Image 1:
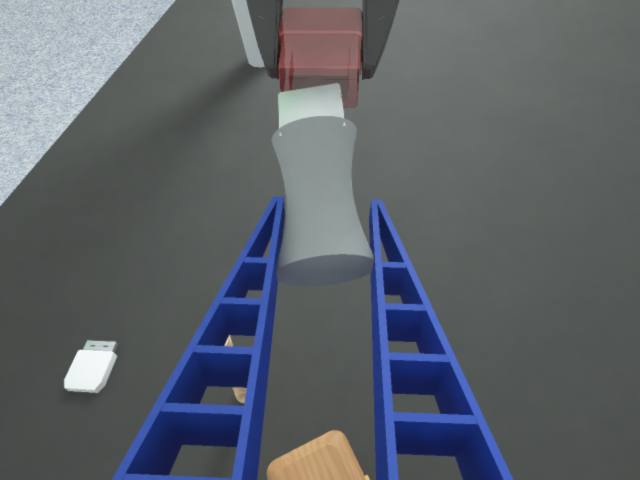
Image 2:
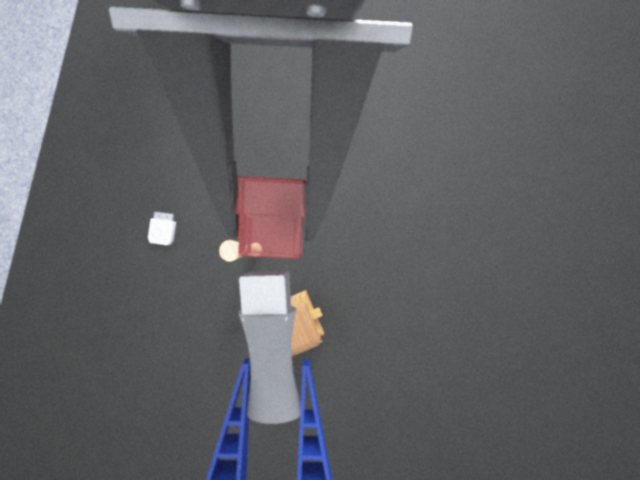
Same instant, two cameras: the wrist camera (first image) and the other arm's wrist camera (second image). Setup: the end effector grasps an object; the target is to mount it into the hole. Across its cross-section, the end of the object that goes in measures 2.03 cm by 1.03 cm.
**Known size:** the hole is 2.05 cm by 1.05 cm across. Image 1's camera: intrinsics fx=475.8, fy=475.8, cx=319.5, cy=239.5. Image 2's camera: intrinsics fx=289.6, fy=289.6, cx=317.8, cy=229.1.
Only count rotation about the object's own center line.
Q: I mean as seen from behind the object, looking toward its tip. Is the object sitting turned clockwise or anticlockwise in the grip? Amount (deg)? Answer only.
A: 8° anticlockwise

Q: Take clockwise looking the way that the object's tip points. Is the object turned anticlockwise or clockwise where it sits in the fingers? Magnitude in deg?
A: 8° anticlockwise

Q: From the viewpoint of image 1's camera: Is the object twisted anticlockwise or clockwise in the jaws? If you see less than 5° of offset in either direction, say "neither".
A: anticlockwise
